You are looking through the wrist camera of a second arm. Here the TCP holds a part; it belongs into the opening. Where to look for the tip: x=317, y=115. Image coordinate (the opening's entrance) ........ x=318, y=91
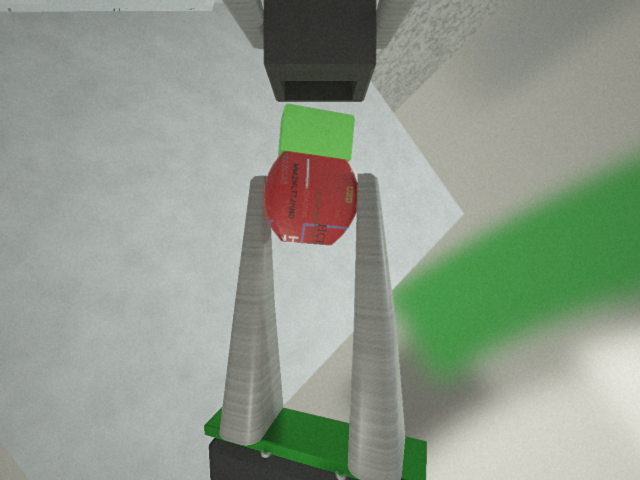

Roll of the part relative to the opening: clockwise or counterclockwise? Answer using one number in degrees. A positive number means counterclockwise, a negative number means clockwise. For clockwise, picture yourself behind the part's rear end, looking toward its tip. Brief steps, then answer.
Across its tip, its midline runs from x=284, y=110 to x=347, y=120
Matched to the opening, that would run from x=284, y=112 to x=349, y=118
So it's rolled about 12° clockwise
Answer: -12
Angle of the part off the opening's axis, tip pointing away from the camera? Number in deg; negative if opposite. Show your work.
If it were straight, the part would be seen about 70° from end-on
It's seen about 70° from end-on
Its rear end leans 70 - 70 = 0°
Answer: 0
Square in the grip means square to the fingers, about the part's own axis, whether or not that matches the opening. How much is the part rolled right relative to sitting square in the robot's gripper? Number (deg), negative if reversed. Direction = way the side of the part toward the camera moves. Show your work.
Across its tip, its midline runs from x=284, y=110 to x=347, y=120
Square in the fingers, that would run from x=287, y=116 to x=348, y=114
So it's rolled about 31° right
Answer: 31
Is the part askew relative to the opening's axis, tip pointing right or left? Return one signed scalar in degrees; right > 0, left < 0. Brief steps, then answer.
Tip at x=317, y=115
50 mm back along its center line: x=305, y=239
If it were straight, that would be at x=317, y=240
The difference has a component of 11.1 px left
At about 2.47 px/mm, that's 11.1 / 2.47 = 4.5 mm
Its rear end leans asin(4.5 / 50) = 5° that way, so its tip points right
Answer: 5
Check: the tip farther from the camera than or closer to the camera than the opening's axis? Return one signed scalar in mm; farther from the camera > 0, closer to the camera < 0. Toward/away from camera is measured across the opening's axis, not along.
-4.8
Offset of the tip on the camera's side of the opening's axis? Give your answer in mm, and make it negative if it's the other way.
4.8
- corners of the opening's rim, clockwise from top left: x=280, y=81, x=357, y=81, x=352, y=99, x=285, y=99
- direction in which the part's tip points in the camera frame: [0.09, -1.00, -0.02]
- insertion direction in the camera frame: [0.00, -1.00, -0.03]
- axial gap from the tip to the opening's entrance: 11.8 mm
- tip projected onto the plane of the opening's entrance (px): x=316, y=85
